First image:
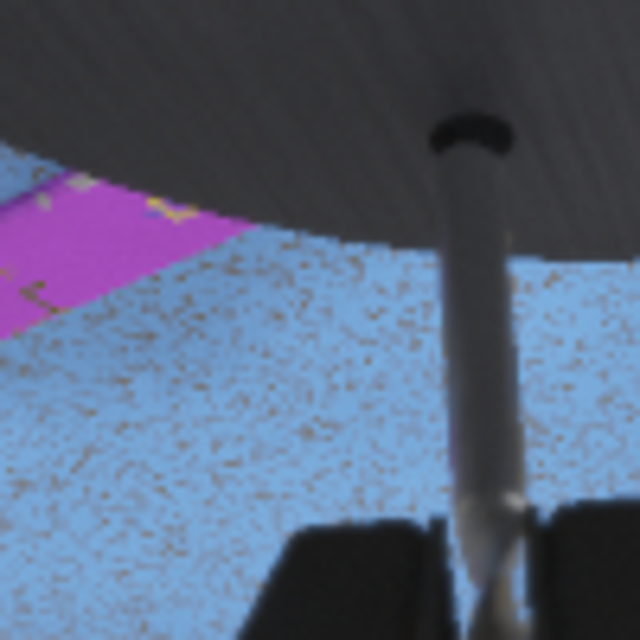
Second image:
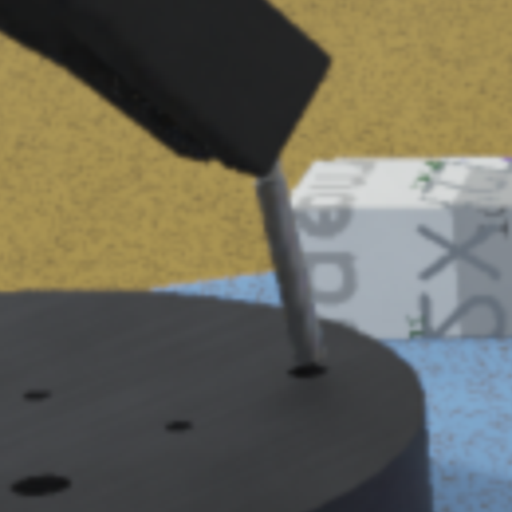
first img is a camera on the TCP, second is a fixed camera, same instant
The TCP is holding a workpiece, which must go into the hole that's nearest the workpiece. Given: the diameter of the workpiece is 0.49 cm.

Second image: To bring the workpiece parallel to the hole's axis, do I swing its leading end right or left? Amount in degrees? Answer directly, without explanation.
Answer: left, 8°
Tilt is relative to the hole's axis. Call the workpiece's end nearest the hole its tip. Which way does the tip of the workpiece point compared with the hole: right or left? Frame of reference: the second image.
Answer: Right
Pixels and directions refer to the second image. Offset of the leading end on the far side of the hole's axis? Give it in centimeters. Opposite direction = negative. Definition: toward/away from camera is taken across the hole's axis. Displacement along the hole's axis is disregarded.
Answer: -0.03
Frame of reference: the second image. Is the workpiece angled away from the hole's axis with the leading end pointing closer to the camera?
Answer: no
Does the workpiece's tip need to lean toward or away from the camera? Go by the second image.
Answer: It needs to lean toward the camera.
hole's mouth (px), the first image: (472, 139)
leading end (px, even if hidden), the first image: (466, 164)
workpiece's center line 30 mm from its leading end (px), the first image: (491, 516)
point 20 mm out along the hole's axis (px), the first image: (492, 389)
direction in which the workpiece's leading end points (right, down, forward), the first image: [-0.10, -0.85, 0.52]
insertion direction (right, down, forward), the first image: [-0.10, -0.92, 0.37]
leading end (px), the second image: (310, 360)
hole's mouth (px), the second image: (307, 371)
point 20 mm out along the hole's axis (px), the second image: (298, 243)
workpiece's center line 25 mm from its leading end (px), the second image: (276, 208)
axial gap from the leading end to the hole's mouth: 0.18 cm
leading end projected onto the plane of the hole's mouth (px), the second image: (311, 371)
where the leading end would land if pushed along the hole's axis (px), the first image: (464, 142)
